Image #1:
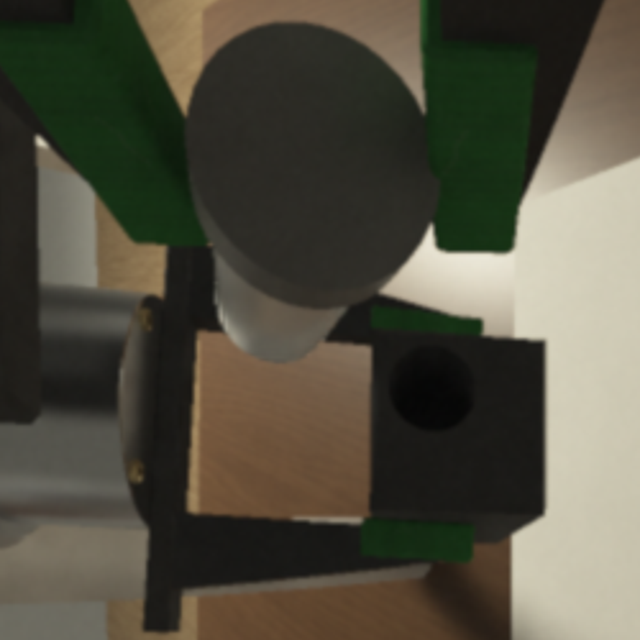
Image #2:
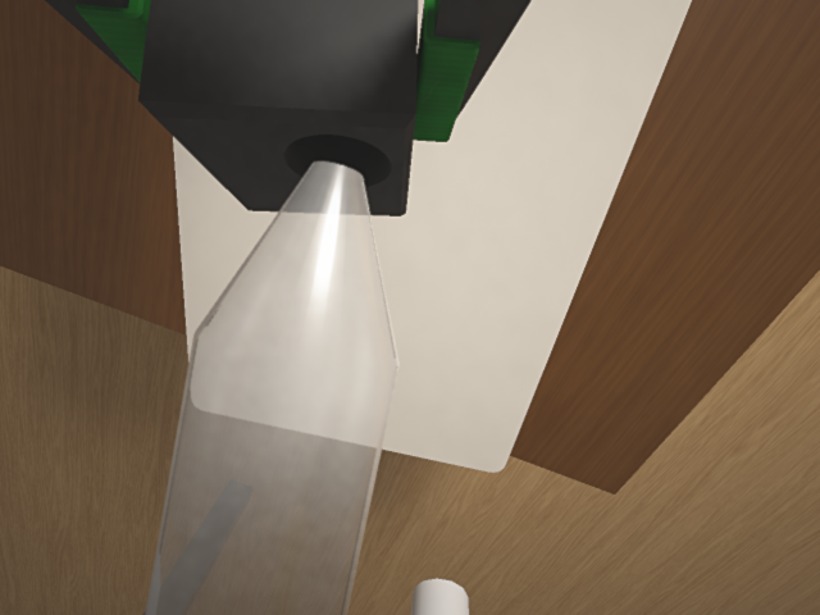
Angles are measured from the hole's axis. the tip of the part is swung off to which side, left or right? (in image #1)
left

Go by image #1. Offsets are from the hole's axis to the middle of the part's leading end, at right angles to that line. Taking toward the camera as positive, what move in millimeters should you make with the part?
9.1 mm

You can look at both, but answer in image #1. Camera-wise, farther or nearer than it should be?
Farther

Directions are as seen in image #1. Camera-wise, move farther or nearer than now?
Nearer

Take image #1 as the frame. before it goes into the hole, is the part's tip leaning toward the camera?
no

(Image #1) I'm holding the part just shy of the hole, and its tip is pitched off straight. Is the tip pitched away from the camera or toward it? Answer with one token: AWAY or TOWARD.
AWAY

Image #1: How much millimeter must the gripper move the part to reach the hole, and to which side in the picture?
33.8 mm to the right

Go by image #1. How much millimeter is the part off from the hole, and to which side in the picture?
33.8 mm to the left
